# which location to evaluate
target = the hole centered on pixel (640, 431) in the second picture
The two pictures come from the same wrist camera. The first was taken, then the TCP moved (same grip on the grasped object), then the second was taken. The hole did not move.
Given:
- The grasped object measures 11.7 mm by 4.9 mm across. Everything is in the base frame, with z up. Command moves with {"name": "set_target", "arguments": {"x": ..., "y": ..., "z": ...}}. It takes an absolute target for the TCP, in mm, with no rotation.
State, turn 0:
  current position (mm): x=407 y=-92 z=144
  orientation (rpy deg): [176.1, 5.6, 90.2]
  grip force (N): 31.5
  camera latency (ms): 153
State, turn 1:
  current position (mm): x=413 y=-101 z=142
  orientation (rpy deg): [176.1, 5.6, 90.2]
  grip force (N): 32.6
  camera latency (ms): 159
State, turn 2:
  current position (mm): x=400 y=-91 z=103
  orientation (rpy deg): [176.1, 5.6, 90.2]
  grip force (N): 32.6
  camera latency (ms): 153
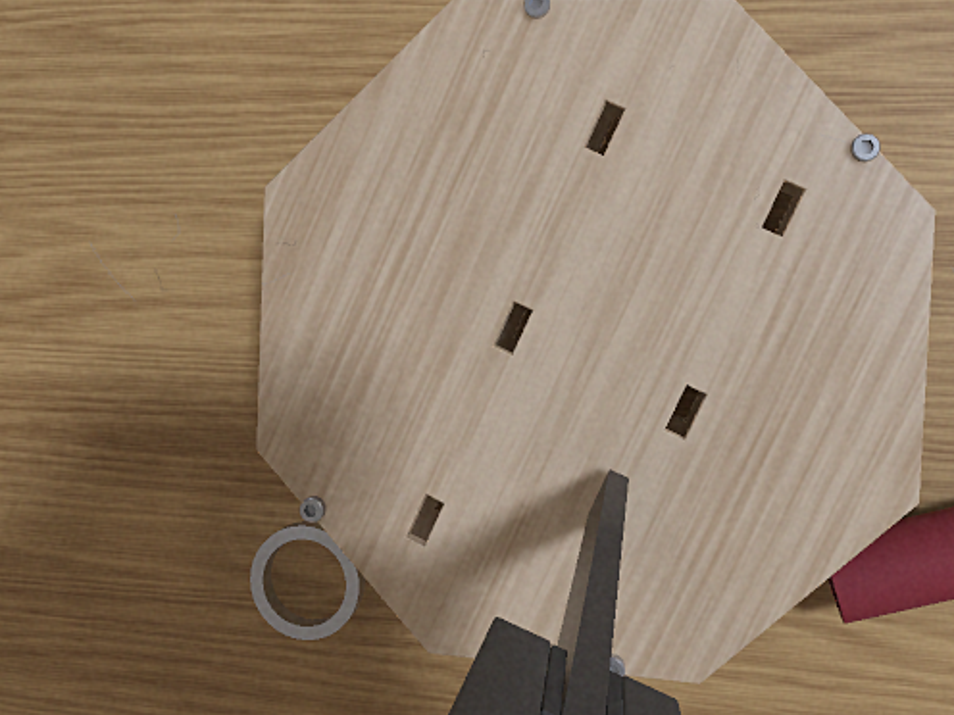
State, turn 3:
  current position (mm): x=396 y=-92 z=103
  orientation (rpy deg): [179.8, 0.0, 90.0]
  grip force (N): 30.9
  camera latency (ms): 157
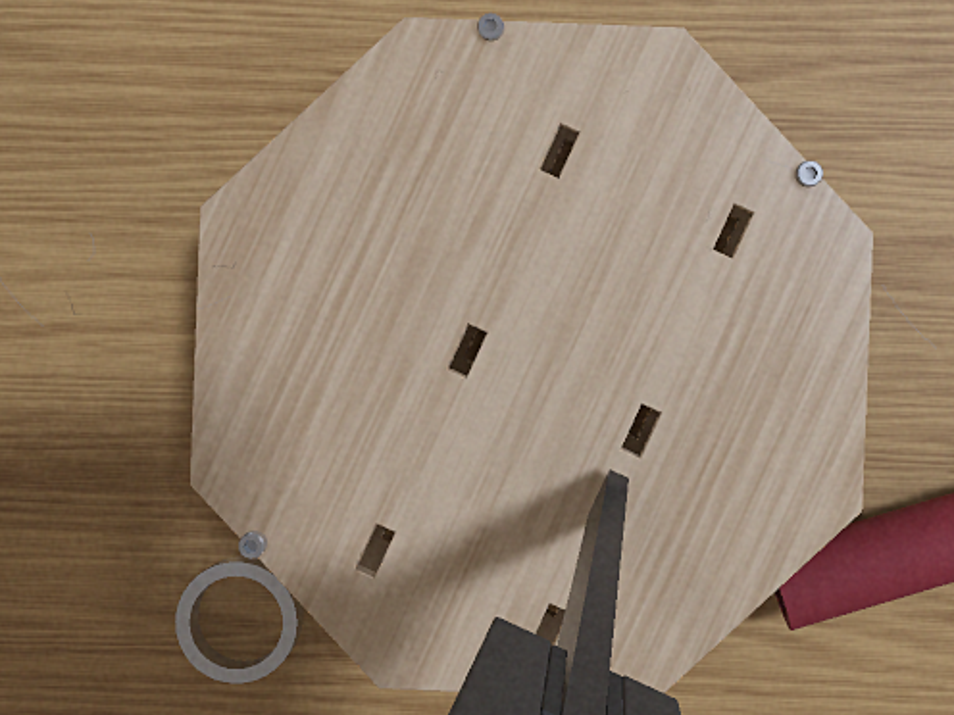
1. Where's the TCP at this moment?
x=396 y=-92 z=103
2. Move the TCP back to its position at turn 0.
{"name": "set_target", "arguments": {"x": 407, "y": -92, "z": 144}}
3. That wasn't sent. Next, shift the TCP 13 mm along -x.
{"name": "set_target", "arguments": {"x": 383, "y": -92, "z": 103}}
